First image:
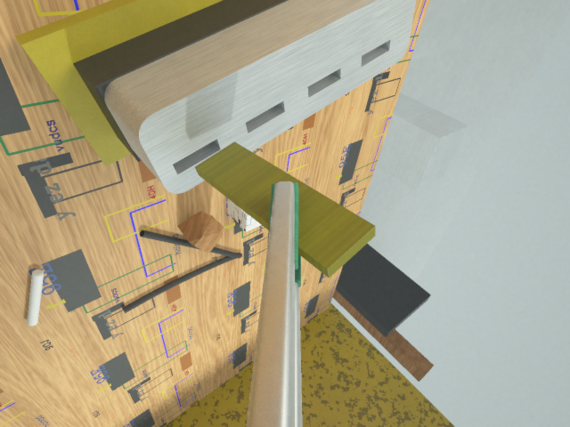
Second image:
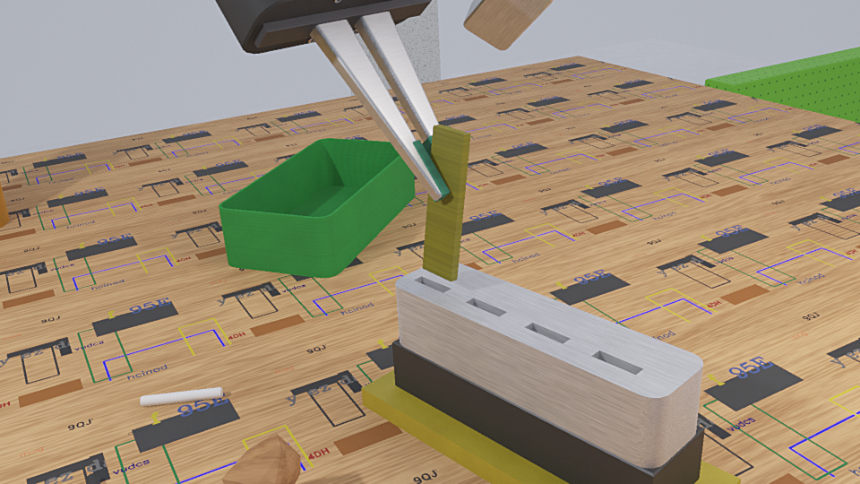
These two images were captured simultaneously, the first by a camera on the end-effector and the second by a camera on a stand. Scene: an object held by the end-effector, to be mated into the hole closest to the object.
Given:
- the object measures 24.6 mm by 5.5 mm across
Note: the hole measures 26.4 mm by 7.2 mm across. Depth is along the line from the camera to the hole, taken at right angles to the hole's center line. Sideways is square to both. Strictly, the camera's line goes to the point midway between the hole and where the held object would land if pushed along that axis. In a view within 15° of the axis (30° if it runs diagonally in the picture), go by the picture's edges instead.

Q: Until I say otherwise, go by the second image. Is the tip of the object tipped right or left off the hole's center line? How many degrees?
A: 7° left

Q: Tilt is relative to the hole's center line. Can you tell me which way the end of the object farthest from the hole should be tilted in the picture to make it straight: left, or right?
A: Left

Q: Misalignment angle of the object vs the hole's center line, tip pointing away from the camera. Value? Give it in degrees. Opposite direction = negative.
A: -3

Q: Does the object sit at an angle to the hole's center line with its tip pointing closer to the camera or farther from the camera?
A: closer

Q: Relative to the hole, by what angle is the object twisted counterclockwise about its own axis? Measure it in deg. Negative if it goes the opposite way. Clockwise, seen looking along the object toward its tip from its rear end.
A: 0

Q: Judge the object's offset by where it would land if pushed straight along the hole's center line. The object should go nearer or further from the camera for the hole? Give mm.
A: Further, 4.2 mm.

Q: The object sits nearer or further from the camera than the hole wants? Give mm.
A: Nearer, 4.2 mm.

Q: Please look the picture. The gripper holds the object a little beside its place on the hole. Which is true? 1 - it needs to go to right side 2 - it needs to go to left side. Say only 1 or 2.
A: 2
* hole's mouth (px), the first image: [197, 156]
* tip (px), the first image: [216, 158]
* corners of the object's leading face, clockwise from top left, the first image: [194, 166], [234, 141], [237, 150], [198, 175]
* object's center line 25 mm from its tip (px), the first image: [245, 177]
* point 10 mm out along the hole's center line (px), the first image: [207, 166]
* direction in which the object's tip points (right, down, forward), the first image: [-0.65, -0.46, 0.61]
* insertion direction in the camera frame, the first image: [-0.63, -0.57, 0.53]
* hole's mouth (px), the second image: [432, 284]
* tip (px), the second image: [439, 274]
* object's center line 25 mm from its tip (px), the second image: [442, 235]
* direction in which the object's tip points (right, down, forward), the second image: [-0.07, 0.93, 0.36]
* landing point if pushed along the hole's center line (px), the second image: [440, 287]
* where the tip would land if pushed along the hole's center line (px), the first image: [207, 149]
